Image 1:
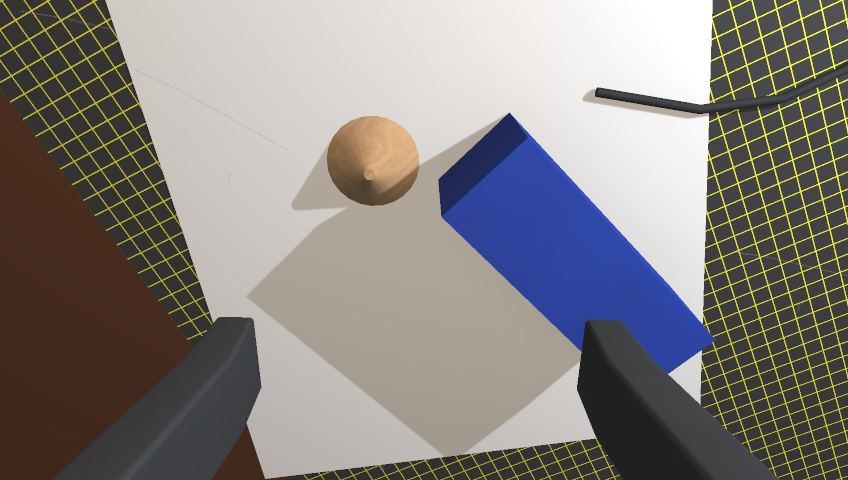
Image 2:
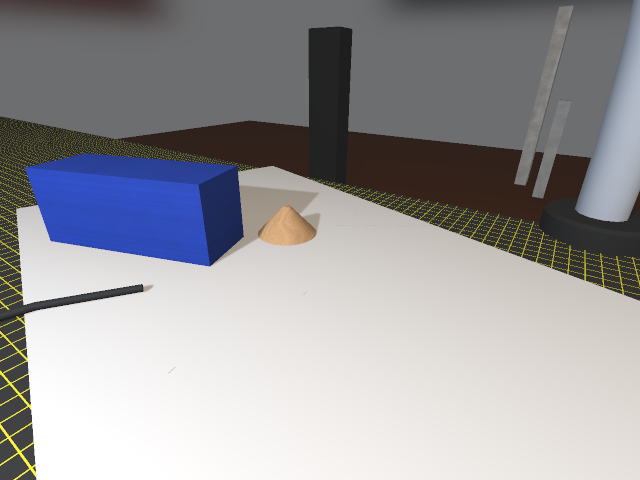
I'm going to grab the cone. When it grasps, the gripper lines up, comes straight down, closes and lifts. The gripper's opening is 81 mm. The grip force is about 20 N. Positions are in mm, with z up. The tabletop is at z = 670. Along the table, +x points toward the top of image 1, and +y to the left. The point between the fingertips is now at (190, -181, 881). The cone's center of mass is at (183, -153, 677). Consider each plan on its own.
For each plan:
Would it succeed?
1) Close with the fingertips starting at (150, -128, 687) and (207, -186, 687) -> No
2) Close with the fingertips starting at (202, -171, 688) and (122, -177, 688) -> No
